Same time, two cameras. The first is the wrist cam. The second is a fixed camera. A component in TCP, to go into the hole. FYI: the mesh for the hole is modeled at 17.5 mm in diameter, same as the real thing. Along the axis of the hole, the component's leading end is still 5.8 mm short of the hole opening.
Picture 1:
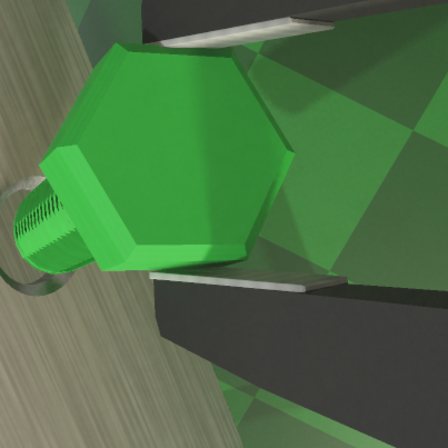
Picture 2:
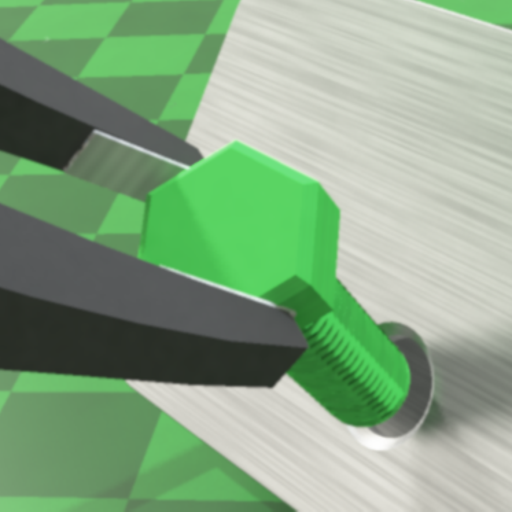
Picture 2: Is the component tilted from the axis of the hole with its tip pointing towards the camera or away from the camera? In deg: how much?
Away, 22.5°

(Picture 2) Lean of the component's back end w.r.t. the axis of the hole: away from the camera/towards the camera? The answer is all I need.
Towards

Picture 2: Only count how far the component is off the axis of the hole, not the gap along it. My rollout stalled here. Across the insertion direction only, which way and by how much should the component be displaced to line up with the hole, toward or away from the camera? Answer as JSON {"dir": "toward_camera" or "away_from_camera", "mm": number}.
{"dir": "away_from_camera", "mm": 1.0}

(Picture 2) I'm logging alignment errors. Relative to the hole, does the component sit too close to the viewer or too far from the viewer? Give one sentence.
It sits too close to the viewer.

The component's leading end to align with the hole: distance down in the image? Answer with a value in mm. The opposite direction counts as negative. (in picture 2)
-0.3

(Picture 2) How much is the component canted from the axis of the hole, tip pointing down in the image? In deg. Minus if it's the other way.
13.7
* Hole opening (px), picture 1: (38, 235)
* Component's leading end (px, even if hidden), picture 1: (56, 229)
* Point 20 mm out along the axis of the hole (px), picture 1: (112, 232)
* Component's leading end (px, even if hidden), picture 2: (366, 382)
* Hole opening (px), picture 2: (384, 384)
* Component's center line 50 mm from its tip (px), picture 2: (261, 275)
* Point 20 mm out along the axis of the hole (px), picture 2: (302, 368)
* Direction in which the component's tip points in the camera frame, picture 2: [0.33, 0.46, 0.83]
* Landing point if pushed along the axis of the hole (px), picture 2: (388, 387)
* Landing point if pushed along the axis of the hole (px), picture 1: (36, 230)

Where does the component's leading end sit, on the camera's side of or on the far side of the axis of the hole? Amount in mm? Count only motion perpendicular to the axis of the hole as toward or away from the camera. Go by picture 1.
Camera's side, 0.4 mm

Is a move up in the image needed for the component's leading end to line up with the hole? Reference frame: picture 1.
No

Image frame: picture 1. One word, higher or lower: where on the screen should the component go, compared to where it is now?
lower
